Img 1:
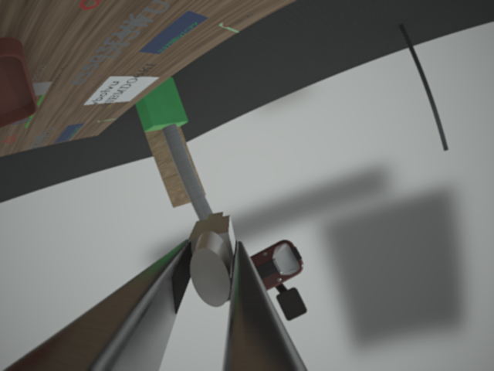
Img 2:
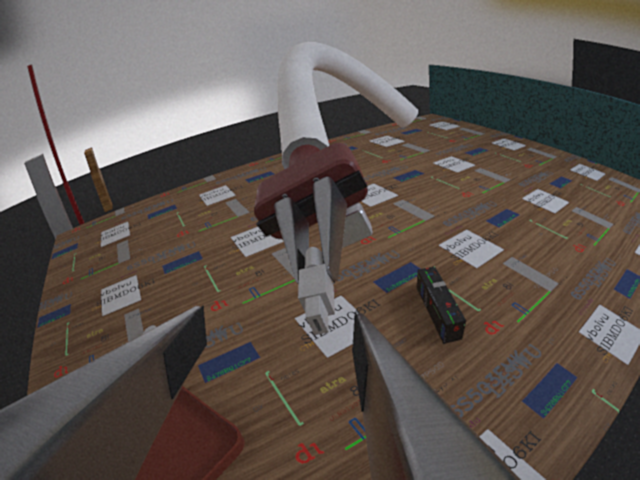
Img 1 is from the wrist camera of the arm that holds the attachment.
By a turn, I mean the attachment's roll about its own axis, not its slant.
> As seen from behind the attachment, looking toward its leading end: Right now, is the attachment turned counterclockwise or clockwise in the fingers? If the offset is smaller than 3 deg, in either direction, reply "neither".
Counterclockwise
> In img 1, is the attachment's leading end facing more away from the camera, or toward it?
Away
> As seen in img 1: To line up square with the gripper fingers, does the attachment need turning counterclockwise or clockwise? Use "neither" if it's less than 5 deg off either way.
Clockwise
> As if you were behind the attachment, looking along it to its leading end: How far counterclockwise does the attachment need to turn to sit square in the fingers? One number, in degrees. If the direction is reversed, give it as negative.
-11.7
